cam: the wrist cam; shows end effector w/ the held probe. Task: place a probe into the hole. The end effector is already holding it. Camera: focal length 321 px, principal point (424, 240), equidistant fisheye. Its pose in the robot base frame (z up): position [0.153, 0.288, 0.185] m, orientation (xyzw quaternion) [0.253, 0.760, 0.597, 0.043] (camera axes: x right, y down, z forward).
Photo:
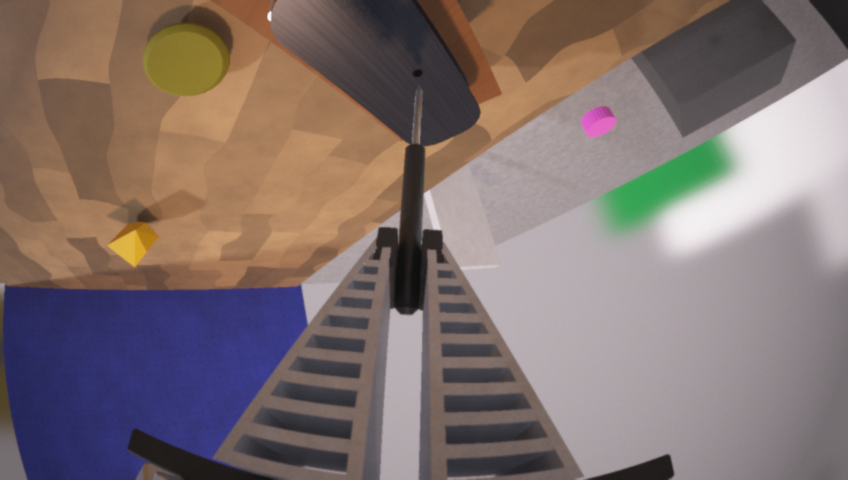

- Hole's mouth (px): (417, 73)
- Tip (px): (419, 85)
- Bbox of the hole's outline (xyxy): [412, 69, 423, 77]
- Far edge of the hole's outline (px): (418, 76)
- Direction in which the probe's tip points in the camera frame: [0.04, -0.95, 0.30]
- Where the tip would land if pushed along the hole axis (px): (414, 70)

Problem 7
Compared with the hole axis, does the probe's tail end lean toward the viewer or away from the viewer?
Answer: Toward

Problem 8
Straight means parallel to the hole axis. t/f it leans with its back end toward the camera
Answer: true

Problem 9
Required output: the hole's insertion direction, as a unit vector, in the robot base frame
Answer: [0.00, 0.00, -1.00]

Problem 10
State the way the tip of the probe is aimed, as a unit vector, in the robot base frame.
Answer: [-0.24, 0.13, -0.96]

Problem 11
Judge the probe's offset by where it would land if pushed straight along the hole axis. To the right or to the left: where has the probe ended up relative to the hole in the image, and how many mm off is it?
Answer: To the left, 0.8 mm

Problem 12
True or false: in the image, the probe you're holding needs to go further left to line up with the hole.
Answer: False

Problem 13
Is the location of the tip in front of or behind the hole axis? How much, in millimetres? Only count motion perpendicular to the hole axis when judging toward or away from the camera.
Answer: In front, 2.0 mm
